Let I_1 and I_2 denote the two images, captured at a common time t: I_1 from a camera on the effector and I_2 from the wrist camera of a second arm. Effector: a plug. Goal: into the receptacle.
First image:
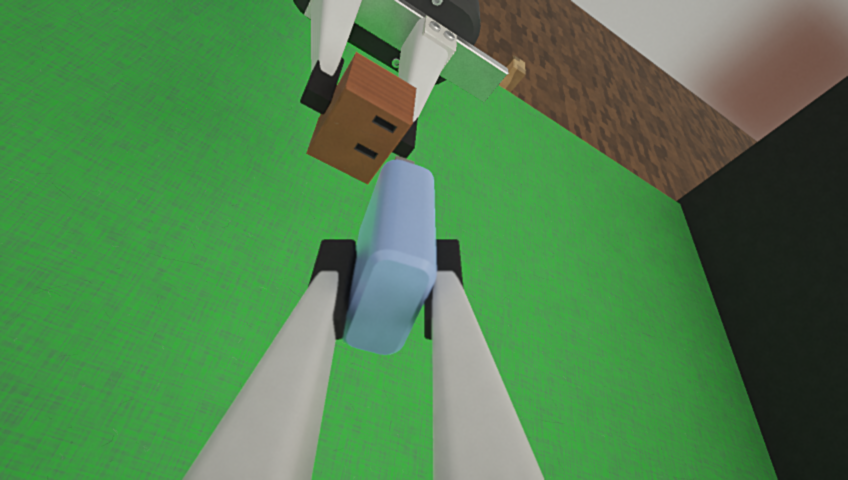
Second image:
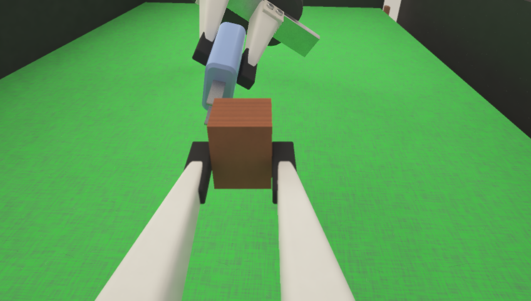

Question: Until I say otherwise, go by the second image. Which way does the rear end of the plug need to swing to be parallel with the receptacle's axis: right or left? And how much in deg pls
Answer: Left, 1°

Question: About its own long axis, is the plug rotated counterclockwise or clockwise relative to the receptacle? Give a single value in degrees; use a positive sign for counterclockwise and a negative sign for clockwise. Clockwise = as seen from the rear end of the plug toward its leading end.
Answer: +12

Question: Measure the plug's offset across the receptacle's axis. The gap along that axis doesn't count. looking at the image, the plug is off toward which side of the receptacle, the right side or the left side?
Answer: the left side

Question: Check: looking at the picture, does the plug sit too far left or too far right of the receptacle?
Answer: Too far left

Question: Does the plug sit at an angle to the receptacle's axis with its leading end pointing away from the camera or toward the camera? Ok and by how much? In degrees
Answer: Away, 11°

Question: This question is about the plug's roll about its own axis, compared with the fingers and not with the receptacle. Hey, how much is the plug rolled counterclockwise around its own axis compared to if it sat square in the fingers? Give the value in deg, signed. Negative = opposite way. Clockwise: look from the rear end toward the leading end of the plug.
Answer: -20

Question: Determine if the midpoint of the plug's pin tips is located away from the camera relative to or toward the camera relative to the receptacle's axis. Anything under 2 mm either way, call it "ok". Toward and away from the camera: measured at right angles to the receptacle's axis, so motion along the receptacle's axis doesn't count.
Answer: Away

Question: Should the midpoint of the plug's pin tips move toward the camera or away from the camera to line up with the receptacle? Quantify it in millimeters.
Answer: Toward, 5.5 mm
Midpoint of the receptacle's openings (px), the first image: (375, 138)
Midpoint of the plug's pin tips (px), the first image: (398, 176)
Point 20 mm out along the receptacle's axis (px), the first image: (367, 175)
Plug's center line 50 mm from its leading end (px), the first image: (389, 270)
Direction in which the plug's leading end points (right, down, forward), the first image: [0.00, -0.57, 0.82]
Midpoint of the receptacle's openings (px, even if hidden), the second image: (233, 120)
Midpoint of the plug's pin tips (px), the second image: (211, 115)
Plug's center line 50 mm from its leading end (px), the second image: (226, 59)
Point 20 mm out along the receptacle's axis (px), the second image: (237, 99)
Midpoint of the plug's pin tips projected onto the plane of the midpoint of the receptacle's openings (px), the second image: (208, 126)
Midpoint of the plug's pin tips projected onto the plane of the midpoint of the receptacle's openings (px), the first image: (400, 159)

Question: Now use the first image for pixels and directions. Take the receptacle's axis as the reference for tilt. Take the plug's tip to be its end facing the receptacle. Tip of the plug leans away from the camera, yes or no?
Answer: Yes

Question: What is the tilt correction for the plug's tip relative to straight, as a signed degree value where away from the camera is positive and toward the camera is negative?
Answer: -11°
